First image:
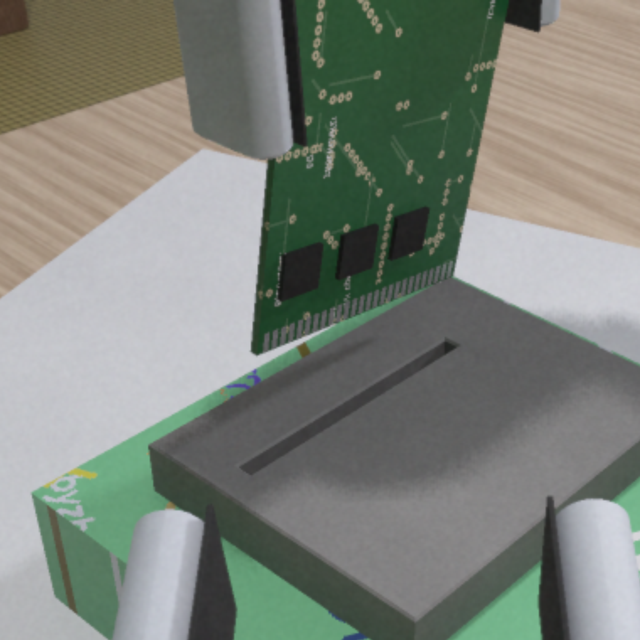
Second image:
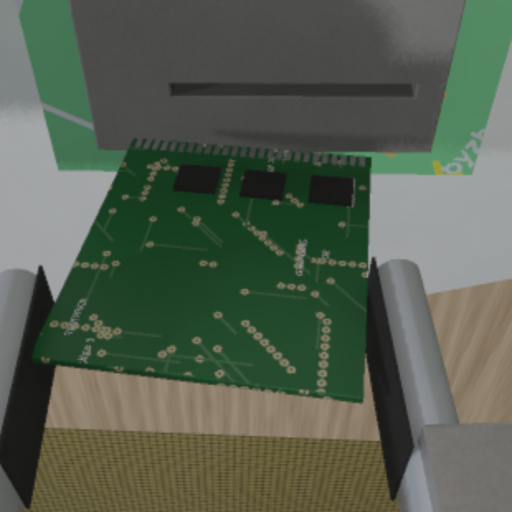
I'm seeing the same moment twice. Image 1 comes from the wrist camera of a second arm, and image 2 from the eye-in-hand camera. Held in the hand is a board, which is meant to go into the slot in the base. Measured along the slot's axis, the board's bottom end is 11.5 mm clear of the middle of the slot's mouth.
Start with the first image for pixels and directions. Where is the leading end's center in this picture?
(359, 311)

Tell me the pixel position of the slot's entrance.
(355, 400)

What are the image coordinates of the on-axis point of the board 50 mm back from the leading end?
(401, 37)

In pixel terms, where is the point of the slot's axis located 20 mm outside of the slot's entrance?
(356, 307)

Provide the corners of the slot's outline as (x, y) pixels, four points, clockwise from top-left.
(237, 465), (445, 338), (457, 345), (250, 473)

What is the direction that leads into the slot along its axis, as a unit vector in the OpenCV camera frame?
[-0.04, 0.75, 0.65]

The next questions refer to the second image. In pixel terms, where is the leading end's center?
(249, 149)

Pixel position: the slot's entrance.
(292, 91)

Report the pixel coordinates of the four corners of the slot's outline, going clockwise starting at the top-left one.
(170, 84), (416, 85), (414, 98), (171, 96)

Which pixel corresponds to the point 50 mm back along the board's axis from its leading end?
(208, 311)

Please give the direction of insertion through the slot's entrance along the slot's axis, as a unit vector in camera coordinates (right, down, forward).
[0.04, -0.73, 0.69]

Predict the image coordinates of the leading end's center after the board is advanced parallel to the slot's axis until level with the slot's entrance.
(251, 119)

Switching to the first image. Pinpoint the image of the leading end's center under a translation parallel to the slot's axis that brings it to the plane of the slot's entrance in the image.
(359, 363)

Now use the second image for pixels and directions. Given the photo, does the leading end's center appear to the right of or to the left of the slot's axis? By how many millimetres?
left, 9.5 mm

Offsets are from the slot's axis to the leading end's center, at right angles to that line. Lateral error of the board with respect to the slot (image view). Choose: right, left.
Left

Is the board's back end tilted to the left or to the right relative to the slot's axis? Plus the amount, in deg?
left, 7°

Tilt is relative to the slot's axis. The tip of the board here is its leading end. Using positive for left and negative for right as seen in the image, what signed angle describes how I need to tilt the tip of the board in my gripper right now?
7°

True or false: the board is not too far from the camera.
False

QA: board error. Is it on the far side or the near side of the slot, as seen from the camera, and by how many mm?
Far side, 7.7 mm

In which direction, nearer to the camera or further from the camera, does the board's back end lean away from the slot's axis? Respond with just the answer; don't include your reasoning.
nearer

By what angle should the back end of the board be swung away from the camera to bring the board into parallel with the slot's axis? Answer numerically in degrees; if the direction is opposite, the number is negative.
+3
